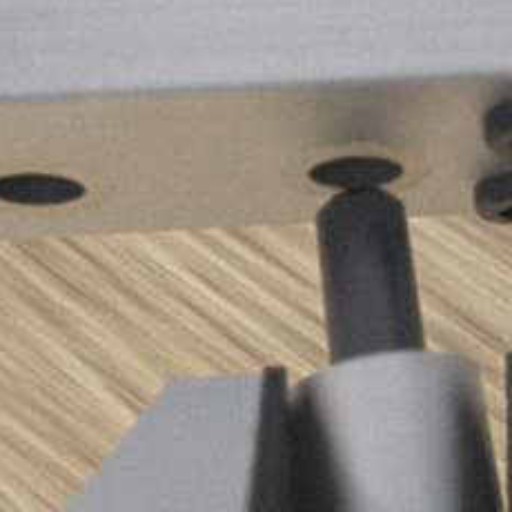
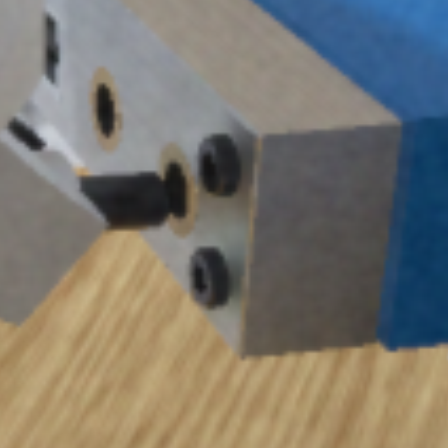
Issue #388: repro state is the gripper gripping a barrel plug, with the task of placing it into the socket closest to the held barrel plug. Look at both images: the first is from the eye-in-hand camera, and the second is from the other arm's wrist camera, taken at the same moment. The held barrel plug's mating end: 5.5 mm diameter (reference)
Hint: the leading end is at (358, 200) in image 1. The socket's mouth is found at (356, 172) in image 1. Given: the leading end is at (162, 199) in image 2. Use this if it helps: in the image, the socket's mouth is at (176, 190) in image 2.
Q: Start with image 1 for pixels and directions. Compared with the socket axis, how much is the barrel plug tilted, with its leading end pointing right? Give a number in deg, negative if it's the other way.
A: -5

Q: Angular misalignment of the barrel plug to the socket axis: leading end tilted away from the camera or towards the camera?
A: away

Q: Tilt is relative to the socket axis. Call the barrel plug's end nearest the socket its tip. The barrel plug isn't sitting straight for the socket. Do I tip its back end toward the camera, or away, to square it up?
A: Away

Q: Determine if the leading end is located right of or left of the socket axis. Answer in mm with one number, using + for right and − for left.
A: 0
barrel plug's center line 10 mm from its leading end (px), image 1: (379, 368)
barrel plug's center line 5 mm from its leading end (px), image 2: (114, 202)
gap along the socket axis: 1 mm
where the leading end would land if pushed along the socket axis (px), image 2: (176, 198)
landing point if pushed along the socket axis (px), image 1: (357, 177)
